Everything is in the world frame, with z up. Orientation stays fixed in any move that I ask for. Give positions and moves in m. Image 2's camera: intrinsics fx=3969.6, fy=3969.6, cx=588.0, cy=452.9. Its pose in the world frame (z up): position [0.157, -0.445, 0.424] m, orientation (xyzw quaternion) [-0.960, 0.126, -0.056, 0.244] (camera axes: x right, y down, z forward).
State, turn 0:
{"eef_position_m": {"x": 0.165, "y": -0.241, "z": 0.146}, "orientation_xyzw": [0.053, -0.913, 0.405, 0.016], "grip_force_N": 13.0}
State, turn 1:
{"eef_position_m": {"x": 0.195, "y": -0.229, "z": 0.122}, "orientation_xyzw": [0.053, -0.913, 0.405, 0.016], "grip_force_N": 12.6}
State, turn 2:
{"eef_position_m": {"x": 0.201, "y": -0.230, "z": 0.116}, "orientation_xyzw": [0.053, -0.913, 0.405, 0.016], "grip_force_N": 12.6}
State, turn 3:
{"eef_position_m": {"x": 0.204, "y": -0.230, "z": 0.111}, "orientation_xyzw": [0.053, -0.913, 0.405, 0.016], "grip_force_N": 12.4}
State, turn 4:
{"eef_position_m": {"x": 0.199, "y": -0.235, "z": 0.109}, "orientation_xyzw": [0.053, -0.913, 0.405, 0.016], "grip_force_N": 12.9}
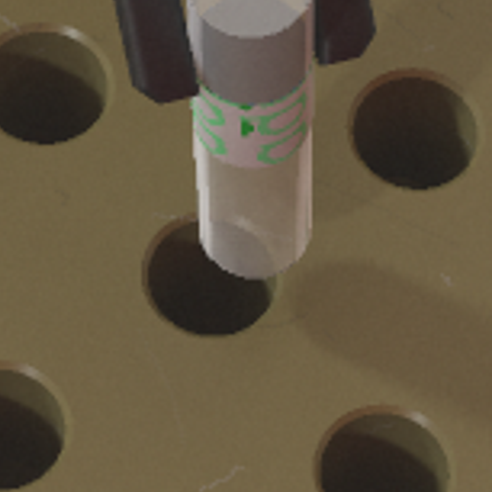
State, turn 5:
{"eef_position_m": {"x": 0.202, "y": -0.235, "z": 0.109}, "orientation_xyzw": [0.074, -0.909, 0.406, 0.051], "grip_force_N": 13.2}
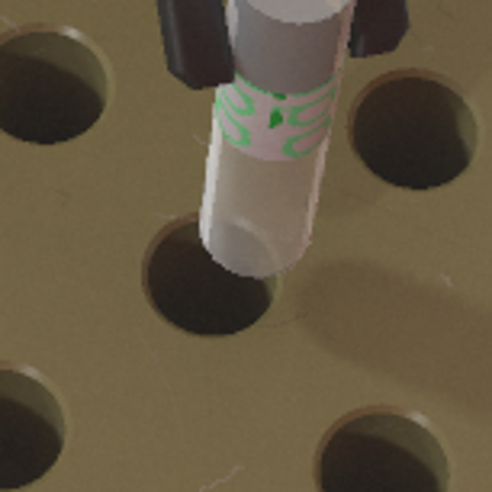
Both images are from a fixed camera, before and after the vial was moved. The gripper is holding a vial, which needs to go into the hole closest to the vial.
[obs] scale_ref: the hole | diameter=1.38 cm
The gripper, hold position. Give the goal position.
{"x": 0.202, "y": -0.235, "z": 0.109}
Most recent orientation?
[0.074, -0.909, 0.406, 0.051]
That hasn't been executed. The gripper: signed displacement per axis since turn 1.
{"x": 0.007, "y": -0.006, "z": -0.013}
